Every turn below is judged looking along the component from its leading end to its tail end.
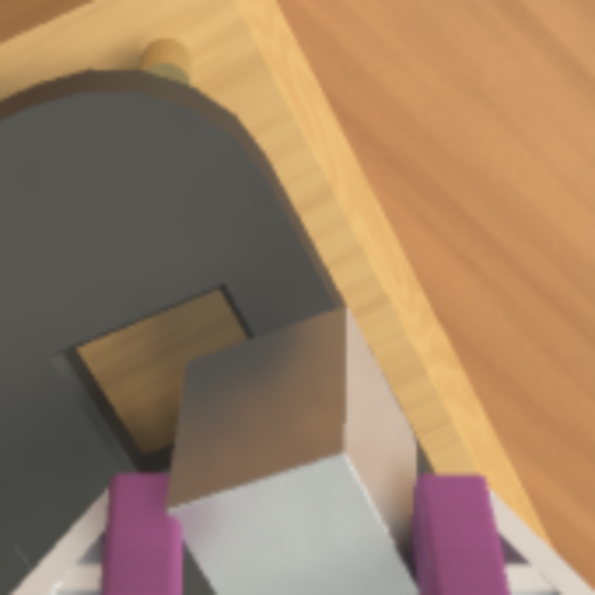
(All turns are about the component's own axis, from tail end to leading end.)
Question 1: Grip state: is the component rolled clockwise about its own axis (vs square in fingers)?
Yes
